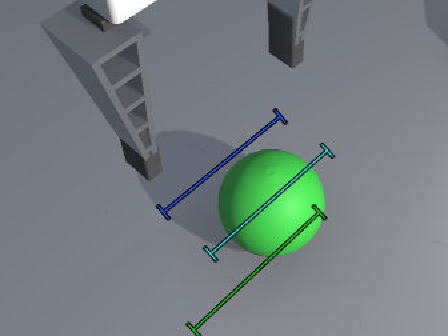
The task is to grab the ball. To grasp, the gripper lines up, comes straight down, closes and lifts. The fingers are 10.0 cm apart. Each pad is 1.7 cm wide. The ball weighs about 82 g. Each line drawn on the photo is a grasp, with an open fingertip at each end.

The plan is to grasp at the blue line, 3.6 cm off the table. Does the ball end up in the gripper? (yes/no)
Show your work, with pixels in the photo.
Open fingertips: (163, 212) and (280, 116)
Way in: clear.
The fingers overlap it by 0.4 cm from their tips.
They meet a corner or a slope.
That's too steep for friction to hold.
Answer: no
